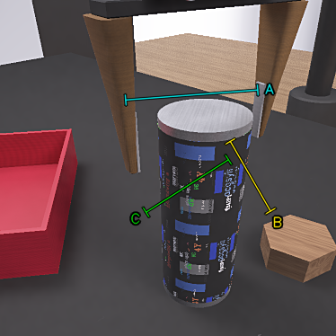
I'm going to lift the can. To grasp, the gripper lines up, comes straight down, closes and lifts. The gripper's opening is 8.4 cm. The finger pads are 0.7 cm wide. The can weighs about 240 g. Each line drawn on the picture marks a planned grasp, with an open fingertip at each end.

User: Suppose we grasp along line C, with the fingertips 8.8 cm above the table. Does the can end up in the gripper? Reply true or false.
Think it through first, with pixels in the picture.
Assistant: Open fingertips: [146, 212] and [228, 159]
Way in: clear.
The fingers overlap it by 4.6 cm from their tips.
Width at the pads: 5.2 cm
Once gripped, the pads press on it about 5° from head-on.
Weight: about 240 g
Center of mass: [200, 211], 0.5 cm horizontally from the middle of where it's gripped
The pads can hold that.
Answer: true
